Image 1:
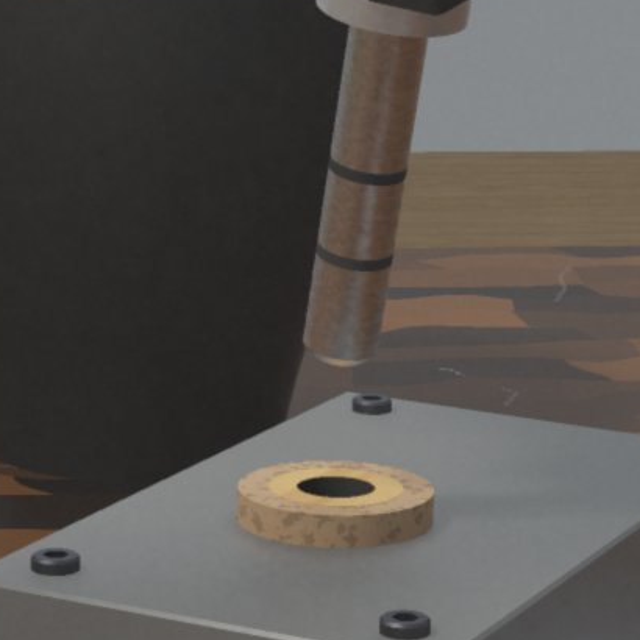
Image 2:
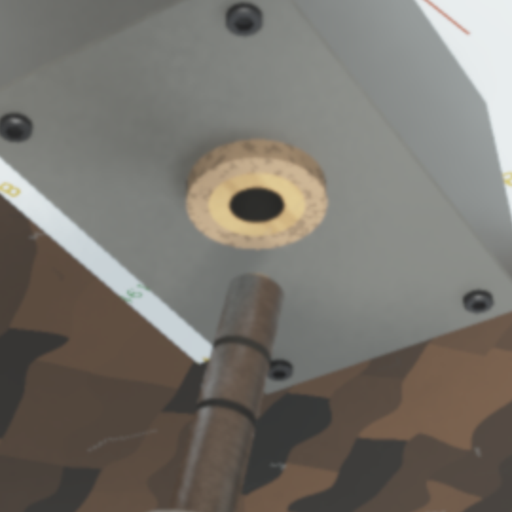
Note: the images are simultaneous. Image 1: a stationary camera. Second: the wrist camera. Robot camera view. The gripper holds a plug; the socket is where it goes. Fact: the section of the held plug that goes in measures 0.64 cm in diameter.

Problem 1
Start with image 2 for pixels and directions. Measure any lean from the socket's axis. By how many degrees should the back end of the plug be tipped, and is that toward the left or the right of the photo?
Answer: 12°, toward the right.
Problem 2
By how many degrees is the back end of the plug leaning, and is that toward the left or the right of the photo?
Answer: 12°, toward the left.
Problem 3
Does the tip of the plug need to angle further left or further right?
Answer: Further left
